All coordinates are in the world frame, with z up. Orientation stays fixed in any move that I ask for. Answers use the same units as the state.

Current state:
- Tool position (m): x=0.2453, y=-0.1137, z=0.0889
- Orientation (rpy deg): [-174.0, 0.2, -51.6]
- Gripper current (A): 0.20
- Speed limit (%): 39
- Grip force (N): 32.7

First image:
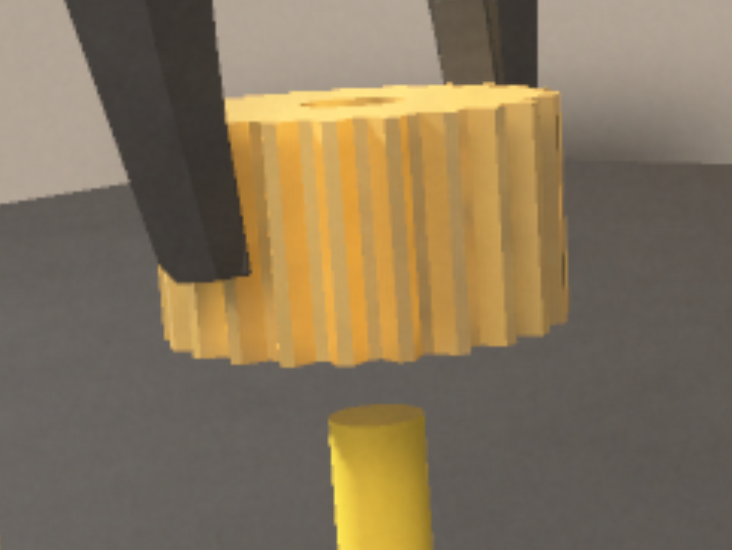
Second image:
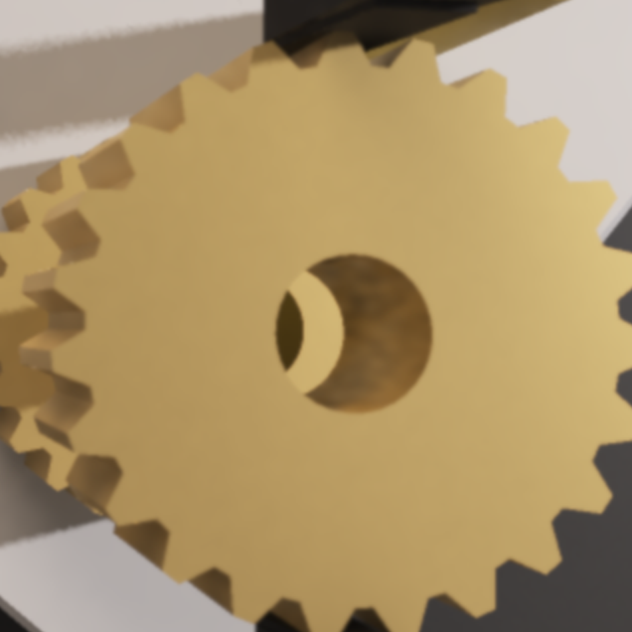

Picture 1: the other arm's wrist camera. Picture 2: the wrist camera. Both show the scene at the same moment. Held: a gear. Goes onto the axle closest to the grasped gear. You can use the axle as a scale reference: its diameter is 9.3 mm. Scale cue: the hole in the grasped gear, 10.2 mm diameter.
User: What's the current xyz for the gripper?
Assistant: x=0.2453, y=-0.1137, z=0.0889
